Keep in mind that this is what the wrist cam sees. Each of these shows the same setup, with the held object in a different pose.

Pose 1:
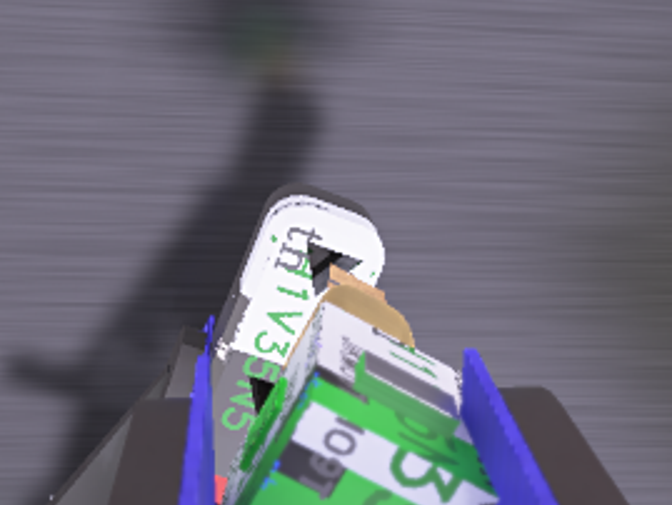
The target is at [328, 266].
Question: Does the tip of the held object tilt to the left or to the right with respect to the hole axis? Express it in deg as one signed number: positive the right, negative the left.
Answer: +5
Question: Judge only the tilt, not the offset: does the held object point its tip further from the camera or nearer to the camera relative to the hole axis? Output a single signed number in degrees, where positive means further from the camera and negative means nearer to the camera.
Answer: +8
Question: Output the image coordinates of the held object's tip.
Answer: [349, 292]
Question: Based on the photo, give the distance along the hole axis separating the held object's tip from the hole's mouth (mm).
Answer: 11.9 mm

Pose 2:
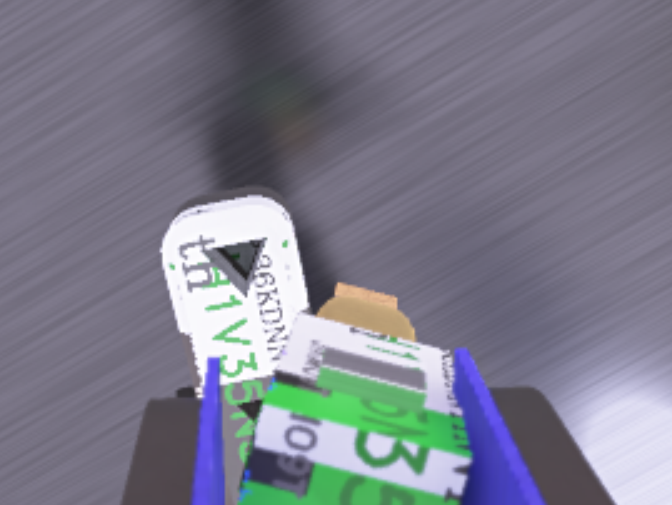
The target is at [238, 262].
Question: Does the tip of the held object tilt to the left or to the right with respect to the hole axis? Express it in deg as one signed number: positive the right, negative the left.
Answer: +7
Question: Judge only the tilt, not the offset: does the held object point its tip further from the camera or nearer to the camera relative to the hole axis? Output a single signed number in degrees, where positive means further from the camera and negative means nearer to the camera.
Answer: +5
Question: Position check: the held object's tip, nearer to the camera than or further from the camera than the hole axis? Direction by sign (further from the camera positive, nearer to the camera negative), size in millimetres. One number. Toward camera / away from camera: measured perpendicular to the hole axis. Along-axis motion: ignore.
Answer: +8.3
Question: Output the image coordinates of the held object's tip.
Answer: [363, 305]
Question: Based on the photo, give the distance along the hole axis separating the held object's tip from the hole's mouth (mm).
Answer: 3.5 mm

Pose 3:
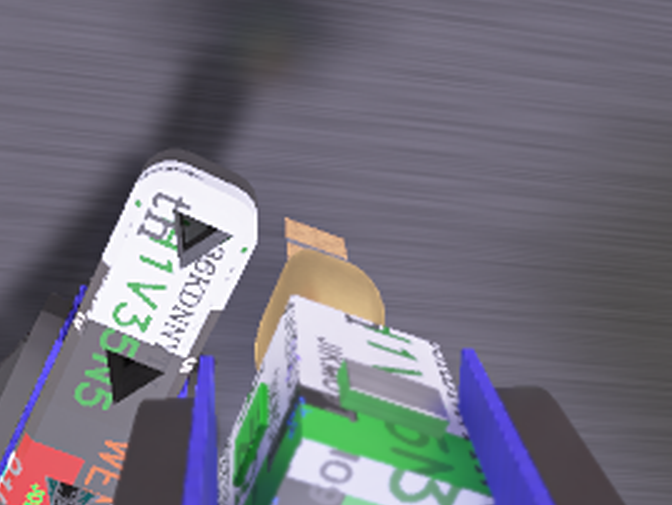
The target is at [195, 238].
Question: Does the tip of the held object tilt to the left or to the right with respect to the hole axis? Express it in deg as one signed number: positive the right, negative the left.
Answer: 0
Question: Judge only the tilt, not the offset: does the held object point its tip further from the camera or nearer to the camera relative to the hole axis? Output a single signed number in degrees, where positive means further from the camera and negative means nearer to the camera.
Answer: -1
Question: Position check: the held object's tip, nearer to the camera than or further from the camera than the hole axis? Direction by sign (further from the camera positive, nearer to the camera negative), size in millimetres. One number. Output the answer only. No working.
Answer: -1.4
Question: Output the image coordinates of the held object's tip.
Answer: [307, 243]
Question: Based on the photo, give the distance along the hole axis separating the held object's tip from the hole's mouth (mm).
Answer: 5.1 mm

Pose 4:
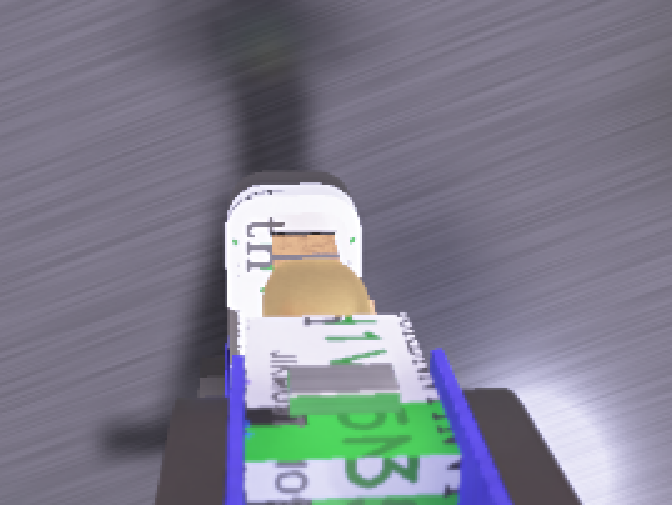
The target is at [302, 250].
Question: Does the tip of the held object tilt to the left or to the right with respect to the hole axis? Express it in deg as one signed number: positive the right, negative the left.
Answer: 0
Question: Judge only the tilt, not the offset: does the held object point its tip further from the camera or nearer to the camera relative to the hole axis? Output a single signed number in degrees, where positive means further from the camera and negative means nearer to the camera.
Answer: 0
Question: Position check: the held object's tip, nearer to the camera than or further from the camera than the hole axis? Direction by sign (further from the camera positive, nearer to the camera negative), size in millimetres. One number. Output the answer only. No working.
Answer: 0.0
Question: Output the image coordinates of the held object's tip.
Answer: [302, 251]
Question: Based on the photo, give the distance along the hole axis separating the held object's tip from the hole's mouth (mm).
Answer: 0.6 mm

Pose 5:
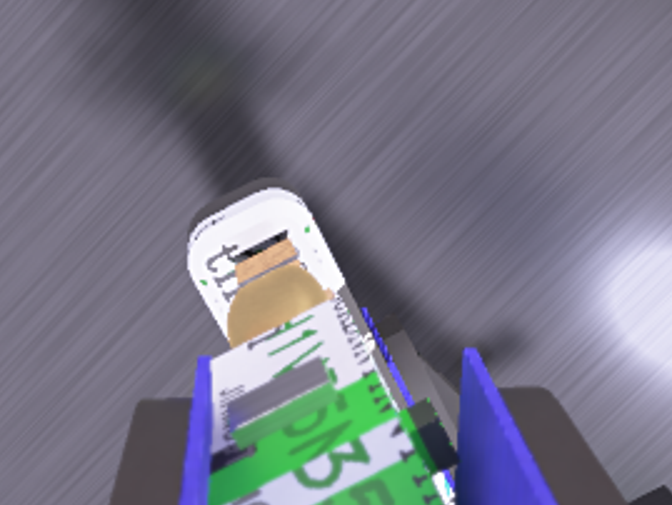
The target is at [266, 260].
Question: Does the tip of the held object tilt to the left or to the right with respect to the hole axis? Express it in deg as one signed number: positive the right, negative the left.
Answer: 0
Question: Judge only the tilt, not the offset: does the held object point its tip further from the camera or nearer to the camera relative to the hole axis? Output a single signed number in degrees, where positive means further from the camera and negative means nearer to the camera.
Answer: 0
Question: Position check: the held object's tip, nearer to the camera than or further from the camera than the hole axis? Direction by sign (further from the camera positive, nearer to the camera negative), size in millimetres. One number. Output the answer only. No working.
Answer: +0.1
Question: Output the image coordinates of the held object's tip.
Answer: [270, 265]
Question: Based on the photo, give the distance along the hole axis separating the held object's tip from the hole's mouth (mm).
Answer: 2.4 mm

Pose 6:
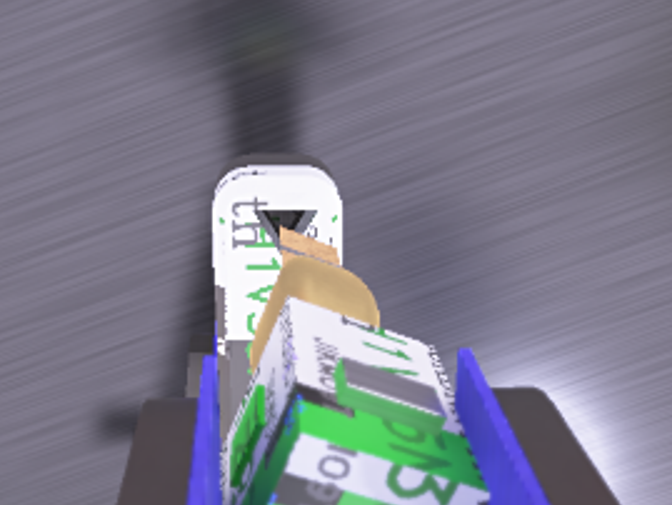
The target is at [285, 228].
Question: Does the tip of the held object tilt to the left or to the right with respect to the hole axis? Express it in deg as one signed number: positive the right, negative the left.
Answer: 0
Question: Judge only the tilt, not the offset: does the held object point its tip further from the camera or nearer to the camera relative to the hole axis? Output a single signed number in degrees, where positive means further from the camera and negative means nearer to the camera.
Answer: 0
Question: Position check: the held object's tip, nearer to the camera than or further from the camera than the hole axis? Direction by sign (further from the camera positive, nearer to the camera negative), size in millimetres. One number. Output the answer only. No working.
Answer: +1.4
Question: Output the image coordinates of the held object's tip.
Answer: [301, 251]
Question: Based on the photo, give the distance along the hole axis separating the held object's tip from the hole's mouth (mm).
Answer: 7.6 mm

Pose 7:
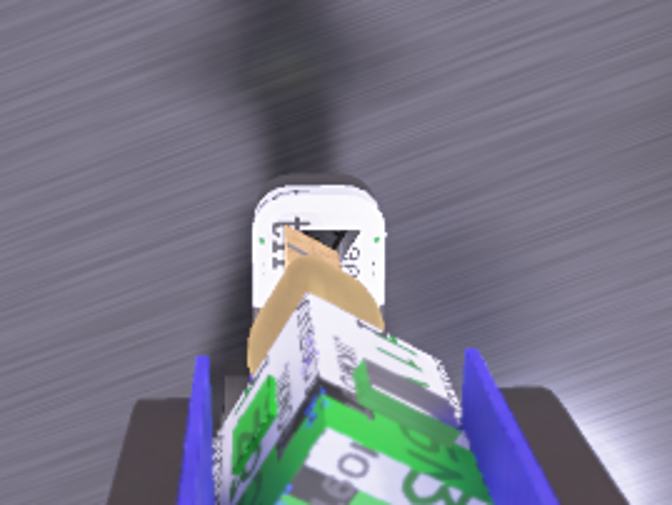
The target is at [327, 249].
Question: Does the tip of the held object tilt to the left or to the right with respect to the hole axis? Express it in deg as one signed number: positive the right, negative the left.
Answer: -2
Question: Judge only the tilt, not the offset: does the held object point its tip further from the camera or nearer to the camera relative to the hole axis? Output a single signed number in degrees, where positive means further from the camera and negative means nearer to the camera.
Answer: -2
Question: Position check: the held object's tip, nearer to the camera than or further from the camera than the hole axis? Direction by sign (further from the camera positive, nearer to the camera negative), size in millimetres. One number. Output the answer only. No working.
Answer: -1.1
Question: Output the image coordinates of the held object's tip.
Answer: [301, 251]
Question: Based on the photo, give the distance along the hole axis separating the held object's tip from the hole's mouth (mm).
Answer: 2.9 mm

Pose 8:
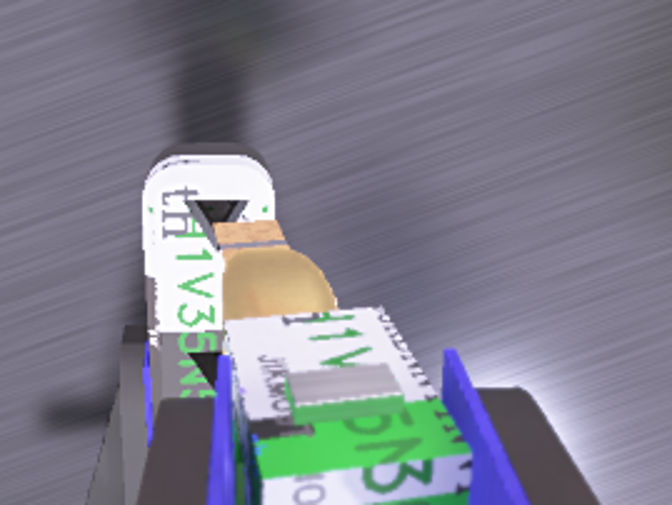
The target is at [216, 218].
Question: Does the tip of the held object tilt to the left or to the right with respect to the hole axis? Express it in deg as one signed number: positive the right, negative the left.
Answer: -6
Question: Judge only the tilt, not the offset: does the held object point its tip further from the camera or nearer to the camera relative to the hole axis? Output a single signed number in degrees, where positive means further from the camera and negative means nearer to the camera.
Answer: -2
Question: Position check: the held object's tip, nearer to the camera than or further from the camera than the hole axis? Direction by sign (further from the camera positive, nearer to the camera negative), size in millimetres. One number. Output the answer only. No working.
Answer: +0.4
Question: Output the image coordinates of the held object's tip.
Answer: [244, 237]
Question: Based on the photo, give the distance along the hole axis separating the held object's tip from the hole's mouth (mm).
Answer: 8.1 mm
